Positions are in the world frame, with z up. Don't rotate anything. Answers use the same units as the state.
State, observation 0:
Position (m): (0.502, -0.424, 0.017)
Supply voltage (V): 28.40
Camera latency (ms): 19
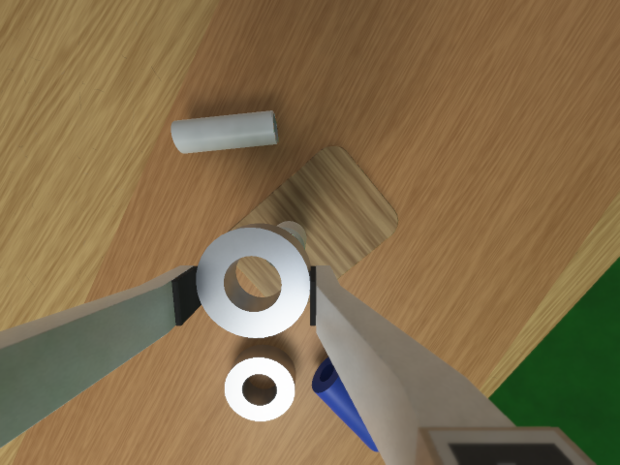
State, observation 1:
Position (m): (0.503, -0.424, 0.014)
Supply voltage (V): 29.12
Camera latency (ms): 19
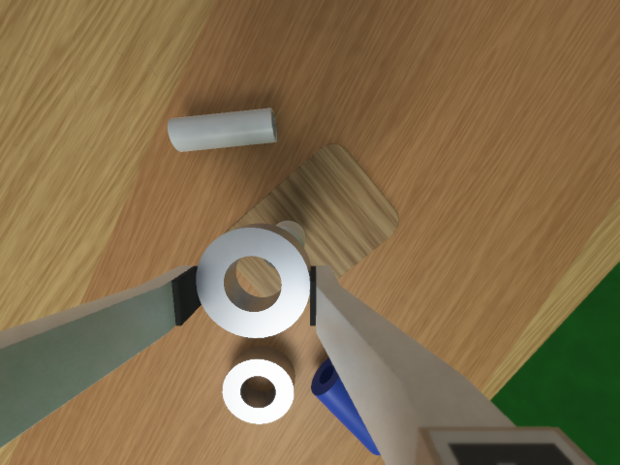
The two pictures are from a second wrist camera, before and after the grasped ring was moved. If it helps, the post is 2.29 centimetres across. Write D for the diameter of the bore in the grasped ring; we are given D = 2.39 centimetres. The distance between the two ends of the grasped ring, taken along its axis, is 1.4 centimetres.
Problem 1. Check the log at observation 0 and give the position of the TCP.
(0.502, -0.424, 0.017)
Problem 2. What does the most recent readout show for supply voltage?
29.12 V
